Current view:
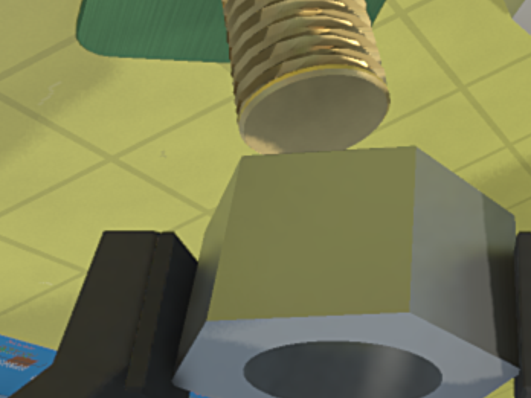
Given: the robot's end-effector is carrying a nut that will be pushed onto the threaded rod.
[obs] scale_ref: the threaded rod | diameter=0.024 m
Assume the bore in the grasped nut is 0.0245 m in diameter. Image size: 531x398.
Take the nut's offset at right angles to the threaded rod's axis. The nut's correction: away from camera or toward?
Toward the camera.
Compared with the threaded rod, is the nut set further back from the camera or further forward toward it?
Further back
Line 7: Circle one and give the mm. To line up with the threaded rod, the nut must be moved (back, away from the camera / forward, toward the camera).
Forward, toward the camera, 2.7 mm
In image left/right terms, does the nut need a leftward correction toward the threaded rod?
Yes
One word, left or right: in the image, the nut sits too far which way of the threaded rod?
right
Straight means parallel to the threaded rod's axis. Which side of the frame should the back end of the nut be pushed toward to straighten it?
Right
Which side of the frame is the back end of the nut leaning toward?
Left
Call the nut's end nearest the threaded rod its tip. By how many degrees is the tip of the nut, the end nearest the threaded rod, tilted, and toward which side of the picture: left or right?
16.4° to the right
